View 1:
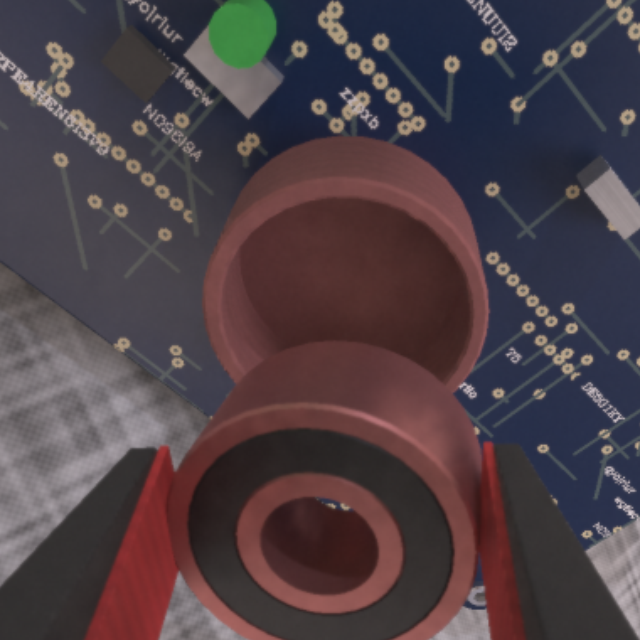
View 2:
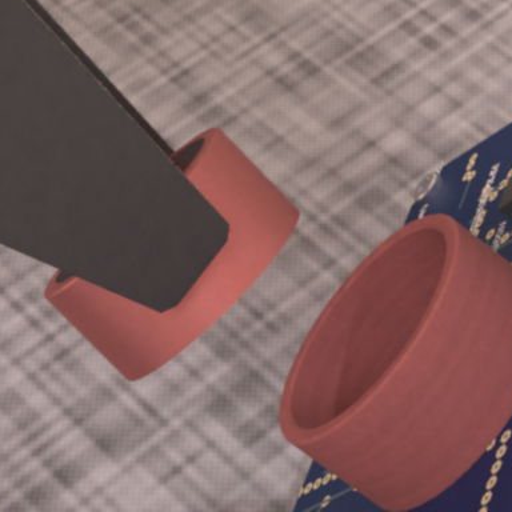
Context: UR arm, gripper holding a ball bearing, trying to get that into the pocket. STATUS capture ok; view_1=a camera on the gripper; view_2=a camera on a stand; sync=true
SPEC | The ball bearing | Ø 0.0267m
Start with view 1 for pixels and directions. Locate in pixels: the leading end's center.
[346, 467]
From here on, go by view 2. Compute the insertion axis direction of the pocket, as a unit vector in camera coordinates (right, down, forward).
[0.75, 0.60, 0.28]
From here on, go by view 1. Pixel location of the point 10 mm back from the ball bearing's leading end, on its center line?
[326, 525]
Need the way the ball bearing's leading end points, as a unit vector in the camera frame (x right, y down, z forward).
[0.11, -0.47, 0.87]
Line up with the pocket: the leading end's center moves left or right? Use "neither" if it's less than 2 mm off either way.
neither
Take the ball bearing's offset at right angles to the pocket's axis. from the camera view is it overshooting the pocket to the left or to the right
to the right
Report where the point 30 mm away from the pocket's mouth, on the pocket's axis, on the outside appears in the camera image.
[329, 502]
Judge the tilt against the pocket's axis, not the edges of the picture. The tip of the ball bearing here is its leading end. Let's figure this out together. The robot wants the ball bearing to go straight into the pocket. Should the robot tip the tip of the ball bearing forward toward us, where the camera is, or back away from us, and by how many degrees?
Forward toward us, 8 degrees.
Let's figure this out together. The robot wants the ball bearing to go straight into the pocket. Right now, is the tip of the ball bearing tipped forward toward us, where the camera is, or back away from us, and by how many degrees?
Back away from us, 8 degrees.
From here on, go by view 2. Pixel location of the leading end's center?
[212, 293]
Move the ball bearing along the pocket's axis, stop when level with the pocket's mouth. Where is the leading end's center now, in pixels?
[327, 376]
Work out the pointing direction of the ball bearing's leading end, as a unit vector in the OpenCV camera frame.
[0.68, 0.72, 0.15]
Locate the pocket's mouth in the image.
[365, 324]
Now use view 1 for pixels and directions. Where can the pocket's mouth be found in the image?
[346, 320]
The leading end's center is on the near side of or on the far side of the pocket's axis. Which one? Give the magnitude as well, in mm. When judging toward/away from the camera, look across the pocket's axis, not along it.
far side, 7 mm
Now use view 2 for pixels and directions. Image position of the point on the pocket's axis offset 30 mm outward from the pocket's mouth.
[159, 172]
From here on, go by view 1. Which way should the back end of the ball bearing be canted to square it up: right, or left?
It should be canted right.
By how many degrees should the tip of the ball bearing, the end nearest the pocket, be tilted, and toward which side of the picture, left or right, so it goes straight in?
8° to the left
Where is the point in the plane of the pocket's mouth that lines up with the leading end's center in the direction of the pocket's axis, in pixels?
[353, 376]
